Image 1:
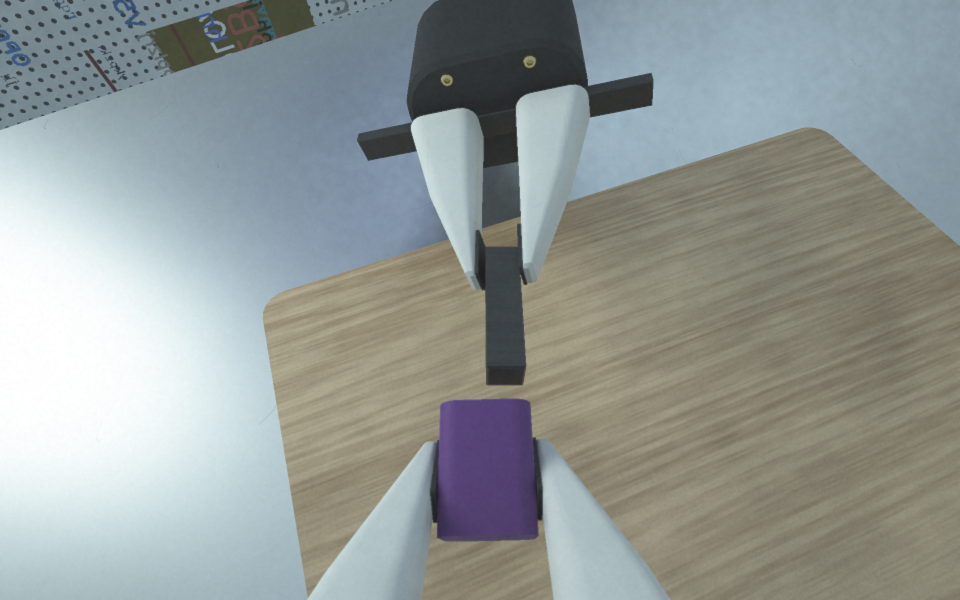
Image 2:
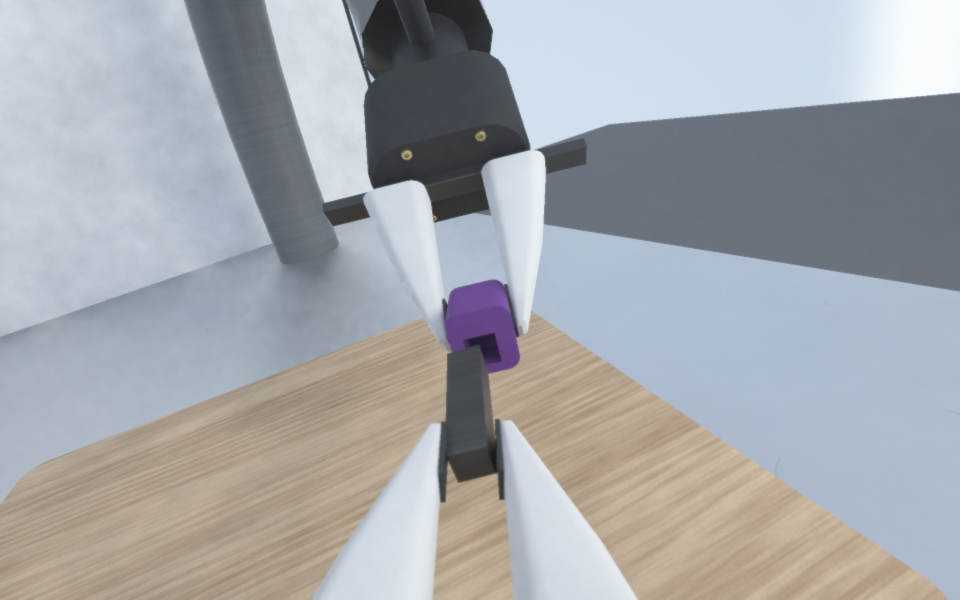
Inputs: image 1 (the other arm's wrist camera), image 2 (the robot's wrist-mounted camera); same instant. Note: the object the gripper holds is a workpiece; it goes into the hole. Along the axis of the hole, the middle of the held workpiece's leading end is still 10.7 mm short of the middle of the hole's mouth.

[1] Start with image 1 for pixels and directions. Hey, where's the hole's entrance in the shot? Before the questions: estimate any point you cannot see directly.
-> (489, 415)

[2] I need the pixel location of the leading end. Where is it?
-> (505, 377)

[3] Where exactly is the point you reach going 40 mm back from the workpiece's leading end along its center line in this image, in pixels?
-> (502, 273)

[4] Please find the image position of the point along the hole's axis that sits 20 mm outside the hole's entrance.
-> (488, 351)

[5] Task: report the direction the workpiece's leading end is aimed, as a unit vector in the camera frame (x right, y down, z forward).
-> [0.01, 0.81, -0.59]

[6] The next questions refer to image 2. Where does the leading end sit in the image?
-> (467, 361)

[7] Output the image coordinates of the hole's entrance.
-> (482, 350)

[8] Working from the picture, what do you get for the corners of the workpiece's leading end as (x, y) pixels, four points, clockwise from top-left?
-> (449, 353), (477, 345), (485, 368), (458, 376)

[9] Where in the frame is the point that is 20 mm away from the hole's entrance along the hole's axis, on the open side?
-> (483, 376)

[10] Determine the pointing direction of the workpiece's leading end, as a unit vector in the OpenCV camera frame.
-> [-0.06, -0.47, 0.88]

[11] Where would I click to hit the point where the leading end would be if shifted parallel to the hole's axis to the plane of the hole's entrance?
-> (468, 348)

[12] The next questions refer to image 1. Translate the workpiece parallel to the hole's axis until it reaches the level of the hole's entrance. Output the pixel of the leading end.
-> (507, 413)

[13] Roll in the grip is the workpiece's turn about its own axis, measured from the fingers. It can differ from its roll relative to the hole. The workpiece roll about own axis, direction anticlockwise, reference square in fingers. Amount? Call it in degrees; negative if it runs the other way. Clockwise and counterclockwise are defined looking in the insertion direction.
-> 14

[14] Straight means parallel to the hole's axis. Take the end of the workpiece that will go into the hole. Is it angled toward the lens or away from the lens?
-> Toward the lens

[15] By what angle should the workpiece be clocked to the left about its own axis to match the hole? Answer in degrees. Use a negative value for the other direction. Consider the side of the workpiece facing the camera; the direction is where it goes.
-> 3

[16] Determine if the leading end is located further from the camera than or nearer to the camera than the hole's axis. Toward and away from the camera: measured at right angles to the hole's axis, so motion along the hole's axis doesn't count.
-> Nearer
